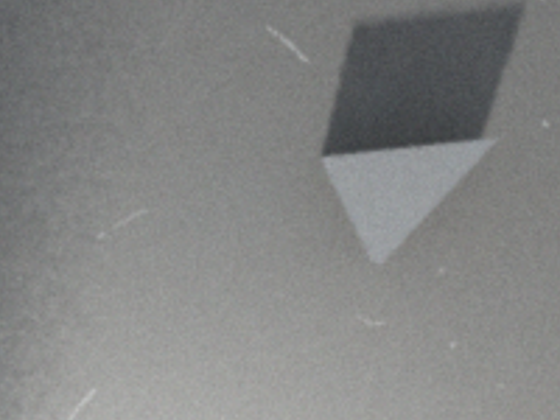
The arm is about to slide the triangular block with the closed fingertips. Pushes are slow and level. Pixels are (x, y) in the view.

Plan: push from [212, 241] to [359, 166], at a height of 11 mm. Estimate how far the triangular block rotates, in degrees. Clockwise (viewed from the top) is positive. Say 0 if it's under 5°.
26
